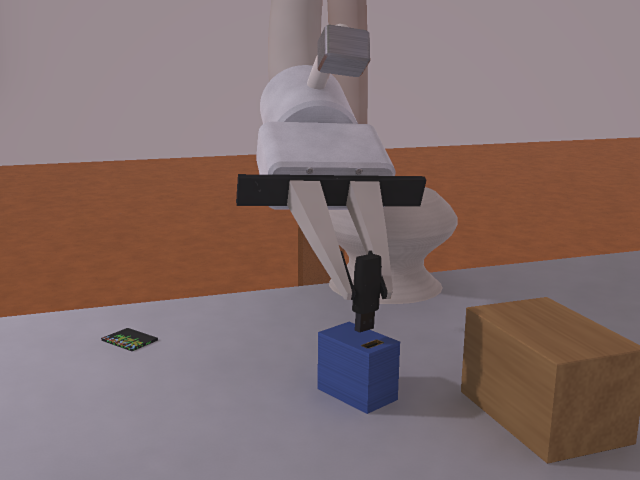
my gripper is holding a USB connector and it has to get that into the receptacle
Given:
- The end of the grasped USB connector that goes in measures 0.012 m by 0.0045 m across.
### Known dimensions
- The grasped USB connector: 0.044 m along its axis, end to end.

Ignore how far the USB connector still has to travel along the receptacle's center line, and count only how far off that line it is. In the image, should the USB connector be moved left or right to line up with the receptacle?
Right
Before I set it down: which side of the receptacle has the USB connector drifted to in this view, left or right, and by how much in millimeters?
Left, 5.0 millimeters
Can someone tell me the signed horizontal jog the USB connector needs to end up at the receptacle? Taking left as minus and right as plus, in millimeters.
+5.0 mm
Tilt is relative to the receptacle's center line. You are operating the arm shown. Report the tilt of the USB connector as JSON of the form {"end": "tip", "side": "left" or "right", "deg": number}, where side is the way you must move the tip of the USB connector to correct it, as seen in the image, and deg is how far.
{"end": "tip", "side": "right", "deg": 2}
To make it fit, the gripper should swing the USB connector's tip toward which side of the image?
Right
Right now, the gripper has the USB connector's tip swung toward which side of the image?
Left
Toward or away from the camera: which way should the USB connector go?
Toward the camera
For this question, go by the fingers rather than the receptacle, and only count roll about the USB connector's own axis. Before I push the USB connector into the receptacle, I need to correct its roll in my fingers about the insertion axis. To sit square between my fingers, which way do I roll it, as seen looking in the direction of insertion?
Clockwise
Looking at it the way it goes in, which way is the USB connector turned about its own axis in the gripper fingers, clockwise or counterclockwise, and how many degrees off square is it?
30° counterclockwise
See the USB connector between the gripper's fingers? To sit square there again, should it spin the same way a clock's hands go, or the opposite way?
It should spin the same way as a clock's hands, by 30°.
